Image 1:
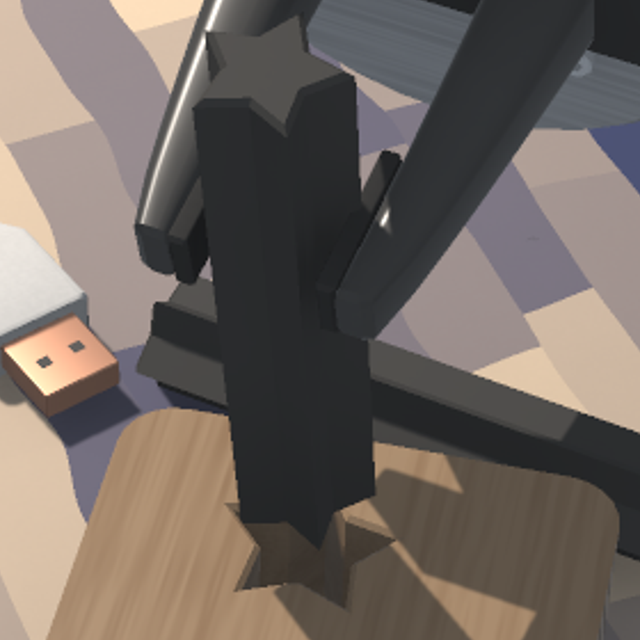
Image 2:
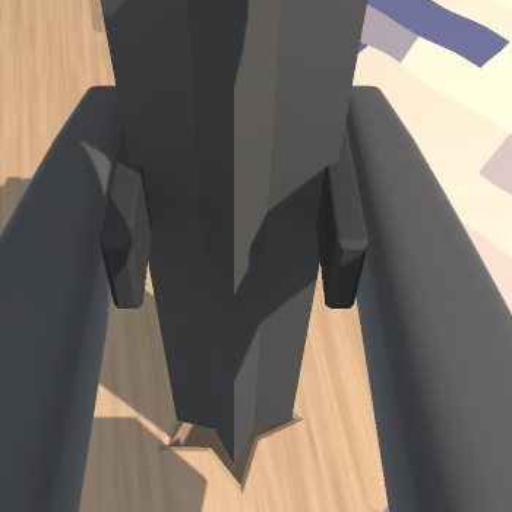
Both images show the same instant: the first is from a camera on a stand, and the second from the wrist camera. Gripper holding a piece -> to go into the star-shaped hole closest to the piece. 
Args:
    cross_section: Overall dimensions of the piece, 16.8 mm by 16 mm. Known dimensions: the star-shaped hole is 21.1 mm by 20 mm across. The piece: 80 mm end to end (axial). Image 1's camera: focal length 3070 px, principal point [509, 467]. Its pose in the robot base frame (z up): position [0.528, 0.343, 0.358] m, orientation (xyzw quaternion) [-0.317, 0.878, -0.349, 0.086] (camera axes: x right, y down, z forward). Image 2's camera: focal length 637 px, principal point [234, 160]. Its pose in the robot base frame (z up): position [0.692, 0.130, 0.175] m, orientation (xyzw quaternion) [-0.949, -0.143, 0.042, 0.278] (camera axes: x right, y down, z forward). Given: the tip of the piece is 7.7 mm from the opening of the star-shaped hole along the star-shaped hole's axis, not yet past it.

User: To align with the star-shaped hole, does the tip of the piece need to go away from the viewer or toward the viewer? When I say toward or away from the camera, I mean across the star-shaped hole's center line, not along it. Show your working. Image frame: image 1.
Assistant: Tip at [304, 494], star-shaped hole at [309, 542]
Gap along the axis ≈ 7.7 mm
Pushed straight in, it lands at [302, 535]
Its miss has a component of 6.7 px away from the viewer
Scale that way ≈ 6.11 px/mm
Offset = 6.7 / 6.11 = 1.1 mm
Answer: toward
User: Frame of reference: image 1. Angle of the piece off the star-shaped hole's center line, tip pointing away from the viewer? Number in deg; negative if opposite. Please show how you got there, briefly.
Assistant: If it were straight, the piece would be seen about 41° from end-on
It's seen about 33° from end-on
Its upper end leans 41 - 33 = 8° toward the viewer, so its tip points away from the viewer
Answer: 8
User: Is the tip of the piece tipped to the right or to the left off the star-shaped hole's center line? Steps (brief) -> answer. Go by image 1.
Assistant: Tip at [304, 494]
50 mm back along its center line: [283, 246]
If it were straight, that would be at [313, 195]
The difference has a component of 28.0 px to the left
At about 9.13 px/mm, that's 28.0 / 9.13 = 3.1 mm
Its upper end leans asin(3.1 / 50) = 4° that way, so its tip points to the right
Answer: right
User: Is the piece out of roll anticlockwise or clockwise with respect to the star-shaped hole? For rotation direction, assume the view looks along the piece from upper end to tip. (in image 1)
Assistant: clockwise
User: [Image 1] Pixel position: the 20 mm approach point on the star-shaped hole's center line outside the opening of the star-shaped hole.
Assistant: [312, 433]
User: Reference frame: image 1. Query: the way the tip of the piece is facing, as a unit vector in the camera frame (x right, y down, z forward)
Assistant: [-0.01, 0.55, 0.84]
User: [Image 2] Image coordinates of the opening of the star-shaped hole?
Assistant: [226, 409]
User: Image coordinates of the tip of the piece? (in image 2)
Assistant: [234, 403]
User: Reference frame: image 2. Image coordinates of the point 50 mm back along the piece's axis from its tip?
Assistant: [234, 195]
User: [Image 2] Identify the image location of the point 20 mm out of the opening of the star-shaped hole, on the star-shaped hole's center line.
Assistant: [225, 378]
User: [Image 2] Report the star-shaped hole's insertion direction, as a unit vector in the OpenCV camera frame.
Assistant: [0.00, 0.54, 0.84]
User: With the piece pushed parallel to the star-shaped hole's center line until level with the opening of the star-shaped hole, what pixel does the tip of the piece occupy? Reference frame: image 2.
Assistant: [234, 414]
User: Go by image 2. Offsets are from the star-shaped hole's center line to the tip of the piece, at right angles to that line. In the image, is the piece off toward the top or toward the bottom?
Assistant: Bottom
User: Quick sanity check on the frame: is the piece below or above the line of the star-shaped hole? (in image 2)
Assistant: Below
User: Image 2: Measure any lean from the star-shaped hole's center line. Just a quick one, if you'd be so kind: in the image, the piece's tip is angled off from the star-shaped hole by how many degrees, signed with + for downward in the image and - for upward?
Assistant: +9°
